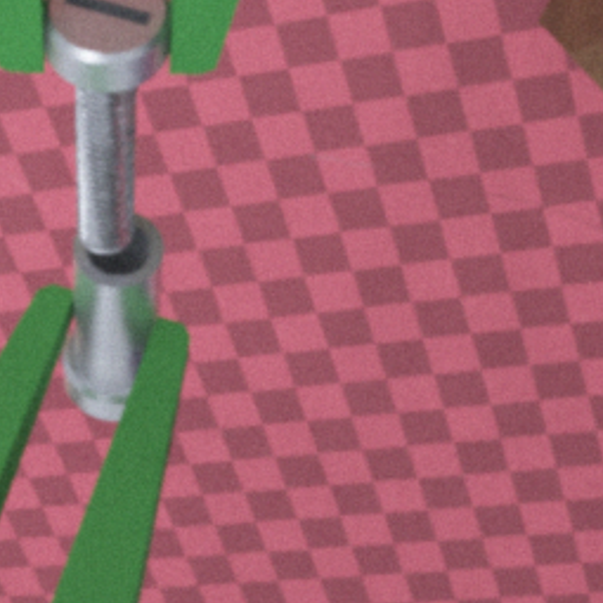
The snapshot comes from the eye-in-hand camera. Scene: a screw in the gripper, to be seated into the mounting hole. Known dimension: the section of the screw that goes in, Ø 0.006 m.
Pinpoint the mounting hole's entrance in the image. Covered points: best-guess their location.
[118, 247]

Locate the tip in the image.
[105, 231]

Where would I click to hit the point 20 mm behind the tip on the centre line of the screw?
[106, 120]

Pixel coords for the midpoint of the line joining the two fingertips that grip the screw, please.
[106, 57]

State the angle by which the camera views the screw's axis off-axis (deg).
32

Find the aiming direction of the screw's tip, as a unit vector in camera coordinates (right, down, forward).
[-0.01, 0.59, 0.81]

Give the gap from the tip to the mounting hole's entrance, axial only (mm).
4

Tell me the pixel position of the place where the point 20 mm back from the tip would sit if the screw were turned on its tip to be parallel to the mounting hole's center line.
[106, 120]

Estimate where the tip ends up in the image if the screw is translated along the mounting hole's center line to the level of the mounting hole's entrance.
[105, 249]

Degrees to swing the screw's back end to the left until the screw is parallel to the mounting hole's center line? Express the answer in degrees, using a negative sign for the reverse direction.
0

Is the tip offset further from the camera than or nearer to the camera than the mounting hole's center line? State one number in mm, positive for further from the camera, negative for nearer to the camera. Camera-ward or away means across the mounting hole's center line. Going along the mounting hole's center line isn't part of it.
0
